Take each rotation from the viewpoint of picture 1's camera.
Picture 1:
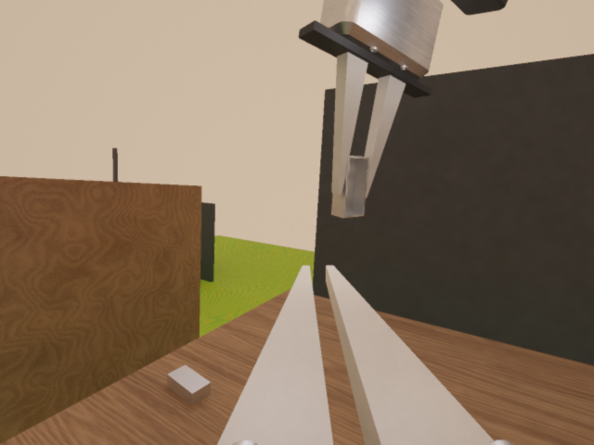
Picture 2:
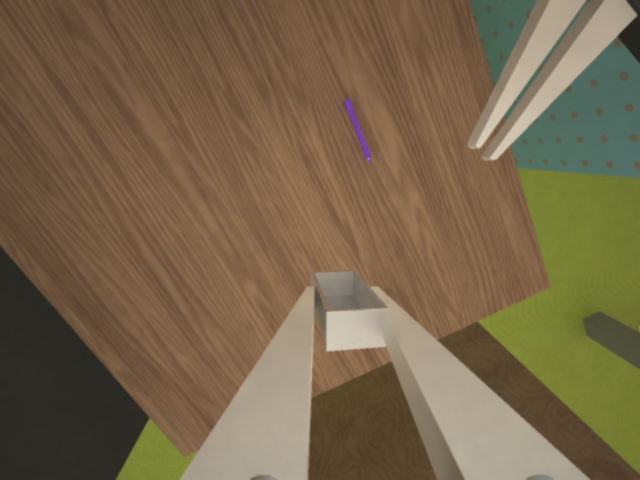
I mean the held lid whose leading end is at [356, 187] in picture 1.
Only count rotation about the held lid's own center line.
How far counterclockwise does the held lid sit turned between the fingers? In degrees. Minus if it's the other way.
8

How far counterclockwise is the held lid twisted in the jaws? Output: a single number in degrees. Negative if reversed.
8
